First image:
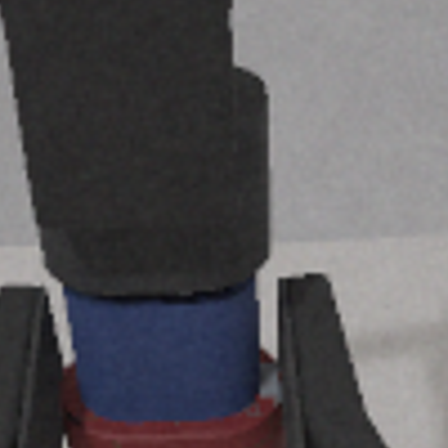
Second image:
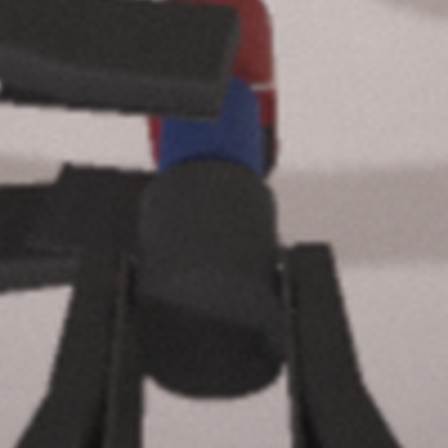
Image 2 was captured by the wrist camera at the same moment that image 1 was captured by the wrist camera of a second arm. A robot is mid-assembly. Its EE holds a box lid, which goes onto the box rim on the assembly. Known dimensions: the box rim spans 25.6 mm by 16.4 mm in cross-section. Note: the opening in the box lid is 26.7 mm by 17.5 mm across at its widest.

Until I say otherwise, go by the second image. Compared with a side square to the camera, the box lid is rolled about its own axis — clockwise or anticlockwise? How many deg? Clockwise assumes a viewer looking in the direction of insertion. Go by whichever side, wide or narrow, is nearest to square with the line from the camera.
Anticlockwise, 5°
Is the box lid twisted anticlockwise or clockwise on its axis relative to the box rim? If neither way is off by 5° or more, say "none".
none
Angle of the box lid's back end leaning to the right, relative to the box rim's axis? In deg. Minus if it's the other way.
0
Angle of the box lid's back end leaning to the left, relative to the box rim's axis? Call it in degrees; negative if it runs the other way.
0
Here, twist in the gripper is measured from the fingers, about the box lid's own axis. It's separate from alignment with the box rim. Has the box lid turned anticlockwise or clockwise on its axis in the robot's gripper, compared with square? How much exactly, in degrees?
0°
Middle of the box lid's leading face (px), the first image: (156, 247)
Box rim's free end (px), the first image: (158, 267)
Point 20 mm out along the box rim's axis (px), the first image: (146, 133)
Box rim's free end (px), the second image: (211, 216)
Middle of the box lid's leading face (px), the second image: (211, 230)
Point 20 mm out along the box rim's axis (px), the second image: (210, 314)
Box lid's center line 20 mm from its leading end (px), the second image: (210, 331)
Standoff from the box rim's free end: 3 mm
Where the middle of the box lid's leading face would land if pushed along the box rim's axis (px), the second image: (211, 216)
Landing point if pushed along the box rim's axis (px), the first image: (158, 267)
